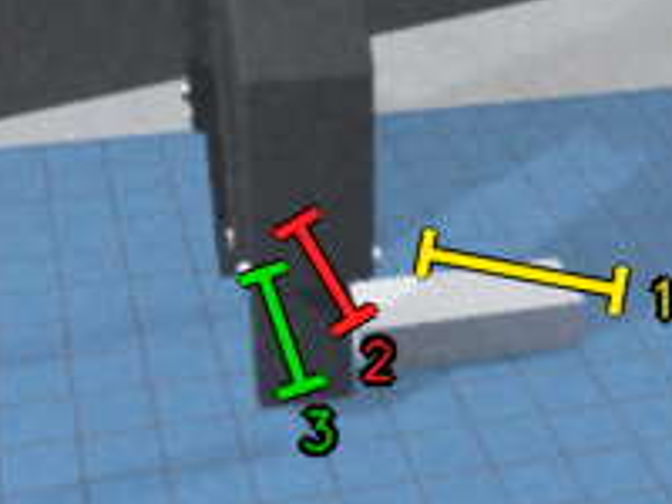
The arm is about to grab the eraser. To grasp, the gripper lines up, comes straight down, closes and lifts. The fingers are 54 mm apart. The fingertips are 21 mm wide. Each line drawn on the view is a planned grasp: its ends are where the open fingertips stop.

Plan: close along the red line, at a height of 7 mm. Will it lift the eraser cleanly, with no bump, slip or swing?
No
